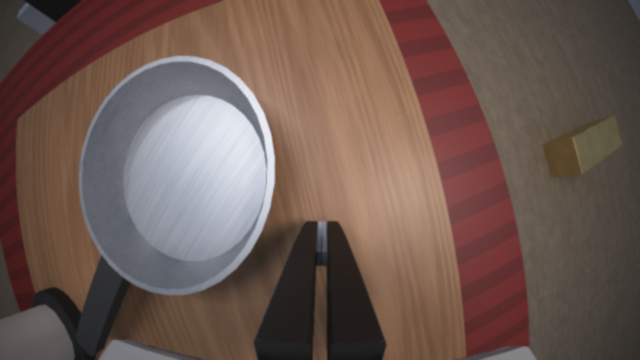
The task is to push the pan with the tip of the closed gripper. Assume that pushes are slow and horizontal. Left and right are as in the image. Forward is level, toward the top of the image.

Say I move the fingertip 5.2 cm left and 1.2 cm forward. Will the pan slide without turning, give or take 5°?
Yes.
